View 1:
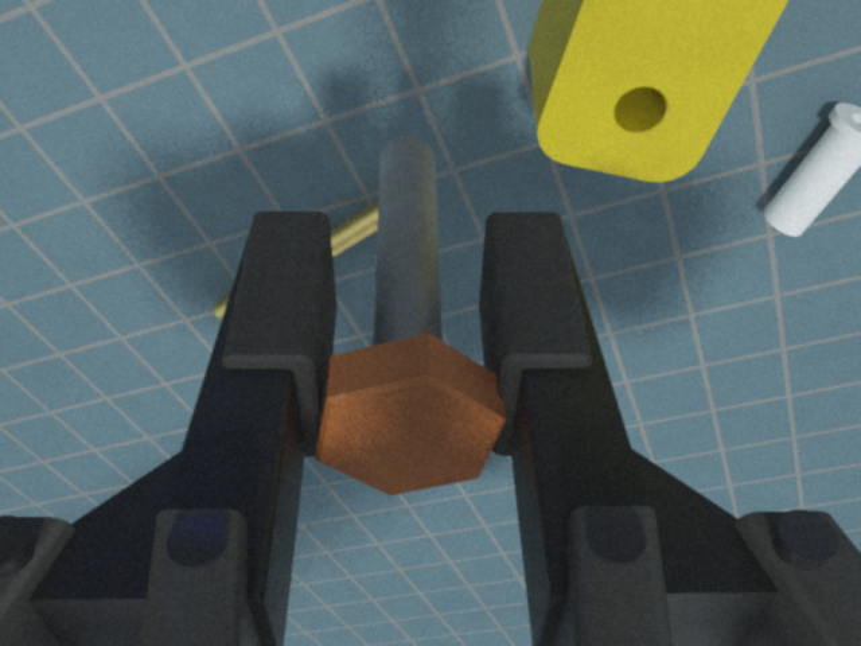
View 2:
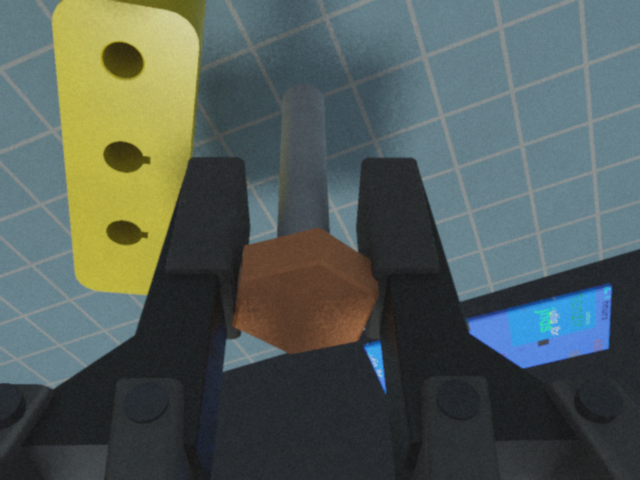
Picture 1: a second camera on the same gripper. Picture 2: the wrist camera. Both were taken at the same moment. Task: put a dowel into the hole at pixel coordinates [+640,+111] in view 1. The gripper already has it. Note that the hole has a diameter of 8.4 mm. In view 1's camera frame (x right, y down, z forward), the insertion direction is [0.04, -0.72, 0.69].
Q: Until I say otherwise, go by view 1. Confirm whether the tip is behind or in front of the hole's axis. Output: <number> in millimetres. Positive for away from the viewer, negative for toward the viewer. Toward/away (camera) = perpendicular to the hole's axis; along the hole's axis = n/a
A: -7.3
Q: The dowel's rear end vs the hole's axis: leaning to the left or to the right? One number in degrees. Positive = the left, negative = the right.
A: -3
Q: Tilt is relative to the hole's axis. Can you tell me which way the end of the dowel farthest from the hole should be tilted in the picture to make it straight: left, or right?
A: Left
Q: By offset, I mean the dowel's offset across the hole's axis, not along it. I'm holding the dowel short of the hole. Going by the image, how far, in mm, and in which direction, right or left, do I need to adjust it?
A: 36.1 mm, right
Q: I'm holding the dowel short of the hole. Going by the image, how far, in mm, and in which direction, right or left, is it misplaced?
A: 36.1 mm, left
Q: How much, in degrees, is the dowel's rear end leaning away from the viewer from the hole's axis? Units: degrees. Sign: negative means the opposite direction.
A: 0
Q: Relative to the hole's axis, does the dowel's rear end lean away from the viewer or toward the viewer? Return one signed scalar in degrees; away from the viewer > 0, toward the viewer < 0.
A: 0
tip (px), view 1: (407, 159)
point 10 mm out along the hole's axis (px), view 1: (649, 146)
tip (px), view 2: (303, 102)
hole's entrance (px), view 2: (122, 61)
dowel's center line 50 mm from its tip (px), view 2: (303, 304)
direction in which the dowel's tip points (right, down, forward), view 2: [-0.02, -0.71, 0.70]
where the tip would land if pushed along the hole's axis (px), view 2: (298, 60)
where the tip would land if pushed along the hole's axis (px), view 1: (413, 99)
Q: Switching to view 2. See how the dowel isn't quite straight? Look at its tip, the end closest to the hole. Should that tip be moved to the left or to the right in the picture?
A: Left
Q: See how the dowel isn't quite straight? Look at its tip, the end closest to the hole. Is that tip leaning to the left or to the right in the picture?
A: Right
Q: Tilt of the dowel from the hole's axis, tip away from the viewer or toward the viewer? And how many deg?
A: toward, 1°
